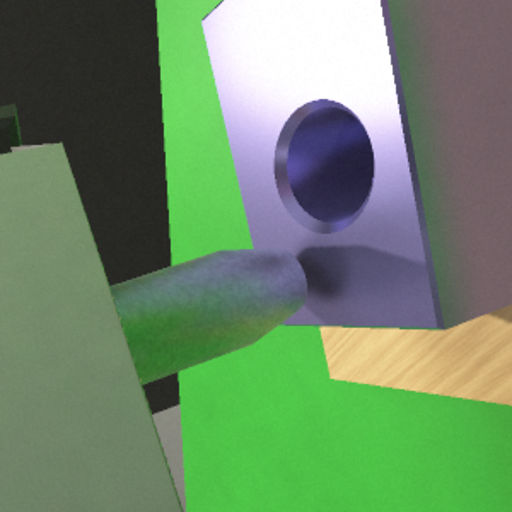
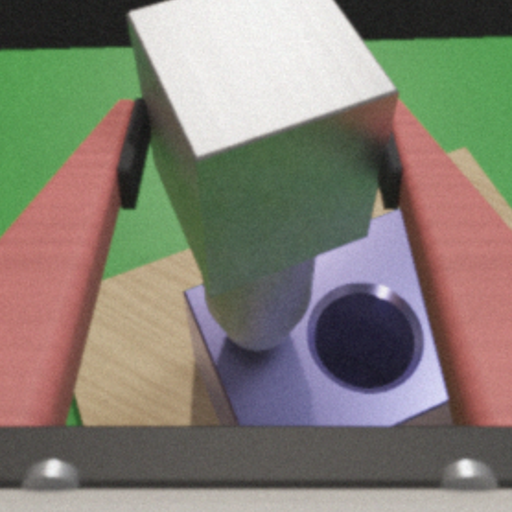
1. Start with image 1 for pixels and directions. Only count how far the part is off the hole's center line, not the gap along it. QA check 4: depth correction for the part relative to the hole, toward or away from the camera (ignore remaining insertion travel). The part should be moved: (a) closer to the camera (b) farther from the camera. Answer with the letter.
a
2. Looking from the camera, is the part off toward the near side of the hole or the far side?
Far side
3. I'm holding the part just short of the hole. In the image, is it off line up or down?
down
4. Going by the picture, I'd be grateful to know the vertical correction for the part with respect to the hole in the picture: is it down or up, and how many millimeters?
Up, 21.9 mm
